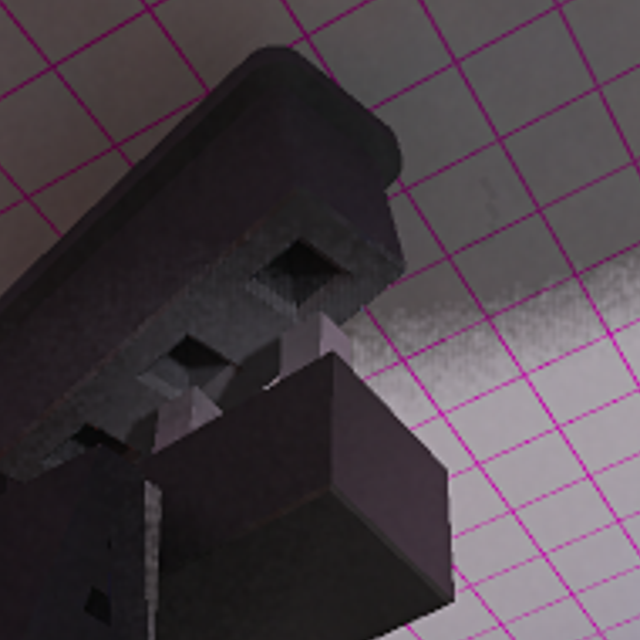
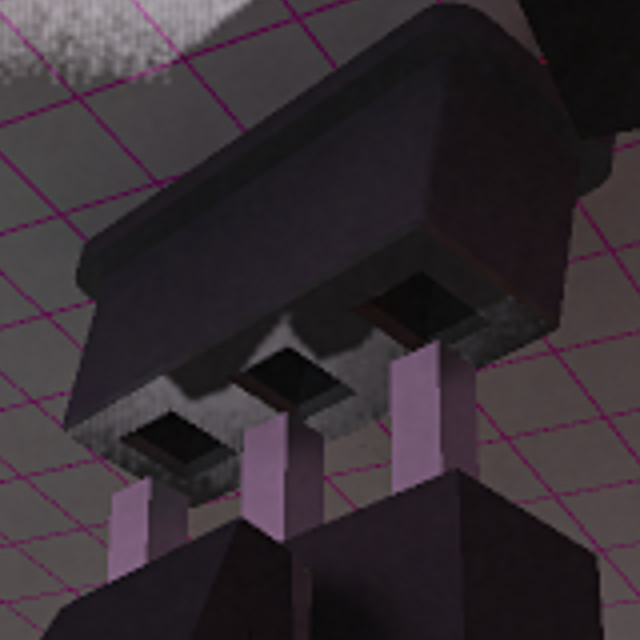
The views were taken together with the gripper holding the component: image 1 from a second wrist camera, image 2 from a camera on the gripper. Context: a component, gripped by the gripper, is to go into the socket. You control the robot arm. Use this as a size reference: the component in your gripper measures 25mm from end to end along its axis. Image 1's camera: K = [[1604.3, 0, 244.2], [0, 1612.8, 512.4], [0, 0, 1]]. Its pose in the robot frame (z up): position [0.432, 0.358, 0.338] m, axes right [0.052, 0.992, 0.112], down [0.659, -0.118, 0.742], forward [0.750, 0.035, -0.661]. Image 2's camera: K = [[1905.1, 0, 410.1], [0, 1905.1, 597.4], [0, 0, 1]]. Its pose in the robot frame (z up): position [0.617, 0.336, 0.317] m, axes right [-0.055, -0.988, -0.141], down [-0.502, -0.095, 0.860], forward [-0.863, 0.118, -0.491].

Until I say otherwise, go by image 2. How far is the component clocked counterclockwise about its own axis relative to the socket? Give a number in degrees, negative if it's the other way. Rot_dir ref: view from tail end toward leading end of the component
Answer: -7
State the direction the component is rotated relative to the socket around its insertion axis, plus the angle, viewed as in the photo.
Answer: clockwise, 7°
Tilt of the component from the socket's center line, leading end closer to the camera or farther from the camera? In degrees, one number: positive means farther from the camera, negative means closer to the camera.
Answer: -2
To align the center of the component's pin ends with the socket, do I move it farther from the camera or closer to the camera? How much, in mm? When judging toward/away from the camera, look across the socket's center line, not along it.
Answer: Farther, 0.2 mm
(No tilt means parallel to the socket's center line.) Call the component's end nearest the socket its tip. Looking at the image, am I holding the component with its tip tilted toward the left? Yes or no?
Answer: Yes
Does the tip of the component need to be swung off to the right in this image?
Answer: Yes.
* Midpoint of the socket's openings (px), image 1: [190, 373]
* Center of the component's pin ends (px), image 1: [192, 410]
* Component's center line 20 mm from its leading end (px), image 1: [171, 606]
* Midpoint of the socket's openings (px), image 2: [291, 385]
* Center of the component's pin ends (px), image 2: [283, 433]
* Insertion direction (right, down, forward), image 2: [0.14, -0.86, 0.49]
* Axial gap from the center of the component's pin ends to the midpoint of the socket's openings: 3.9 mm
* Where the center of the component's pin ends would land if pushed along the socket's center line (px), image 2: [294, 384]
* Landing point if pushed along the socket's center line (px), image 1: [187, 375]
